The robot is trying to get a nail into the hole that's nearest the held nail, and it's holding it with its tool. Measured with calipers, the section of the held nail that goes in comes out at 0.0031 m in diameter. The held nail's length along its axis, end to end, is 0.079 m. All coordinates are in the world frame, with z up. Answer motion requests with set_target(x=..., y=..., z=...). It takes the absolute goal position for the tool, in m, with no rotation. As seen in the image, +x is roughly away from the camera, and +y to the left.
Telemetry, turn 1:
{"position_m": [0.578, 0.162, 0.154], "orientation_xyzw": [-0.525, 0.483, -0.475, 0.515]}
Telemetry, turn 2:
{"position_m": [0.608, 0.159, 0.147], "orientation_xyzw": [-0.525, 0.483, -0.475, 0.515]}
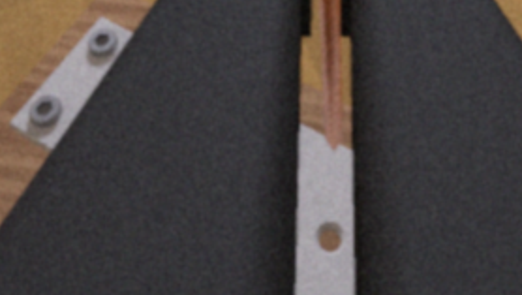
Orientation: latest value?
[-0.525, 0.483, -0.475, 0.515]
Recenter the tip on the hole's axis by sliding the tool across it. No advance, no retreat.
set_target(x=0.604, y=0.159, z=0.147)
